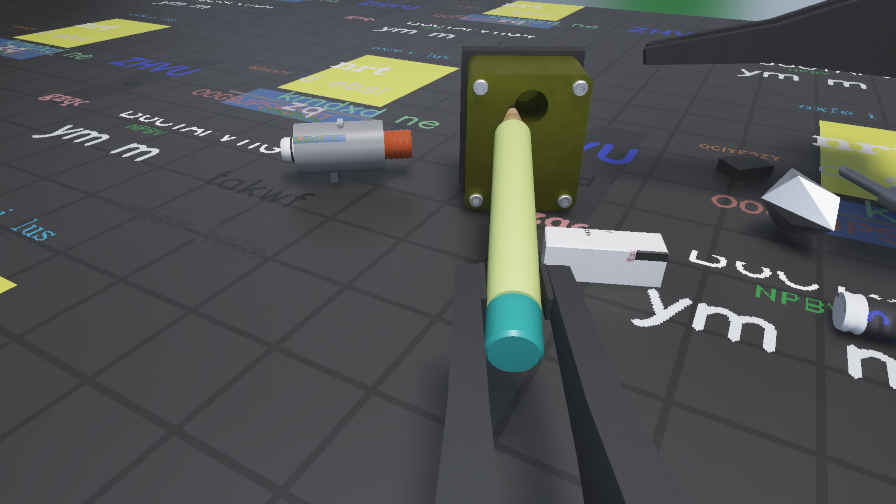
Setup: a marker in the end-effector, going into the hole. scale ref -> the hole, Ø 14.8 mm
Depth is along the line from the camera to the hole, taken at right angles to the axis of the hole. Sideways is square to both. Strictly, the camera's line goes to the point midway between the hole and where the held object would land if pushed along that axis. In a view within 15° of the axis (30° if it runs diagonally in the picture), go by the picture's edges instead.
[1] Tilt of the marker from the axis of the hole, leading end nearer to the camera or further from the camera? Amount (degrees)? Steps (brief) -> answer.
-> Leading end at (512, 105)
50 mm back along its center line: (512, 159)
If it were straight, that would be at (524, 149)
The difference has a component of 6.3 px further from the camera
At about 2.53 px/mm, that's 6.3 / 2.53 = 2.5 mm
Its tail end leans asin(2.5 / 50) = 3° that way, so its leading end points nearer to the camera
=> Nearer, 3 degrees
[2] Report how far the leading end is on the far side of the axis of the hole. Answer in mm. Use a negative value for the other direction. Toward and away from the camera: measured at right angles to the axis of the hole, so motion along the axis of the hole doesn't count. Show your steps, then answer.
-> Leading end at (512, 105), hole at (531, 106)
Gap along the axis ≈ 1.0 mm
Pushed straight in, it lands at (512, 104)
Its miss has a component of 8.2 px nearer to the camera
Scale that way ≈ 2.2 px/mm
Offset = 8.2 / 2.2 = 3.7 mm
=> -3.7
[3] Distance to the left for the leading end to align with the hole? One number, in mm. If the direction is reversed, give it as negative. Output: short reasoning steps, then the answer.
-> Leading end at (512, 105), hole at (531, 106)
Gap along the axis ≈ 1.0 mm
Pushed straight in, it lands at (512, 104)
Its miss has a component of 17.7 px to the left
Scale that way ≈ 2.33 px/mm
Offset = 17.7 / 2.33 = 7.6 mm
=> -7.6
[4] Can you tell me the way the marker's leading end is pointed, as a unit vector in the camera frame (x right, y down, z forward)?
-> [0.10, -0.61, 0.79]
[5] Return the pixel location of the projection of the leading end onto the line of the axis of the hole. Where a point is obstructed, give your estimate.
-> (531, 107)
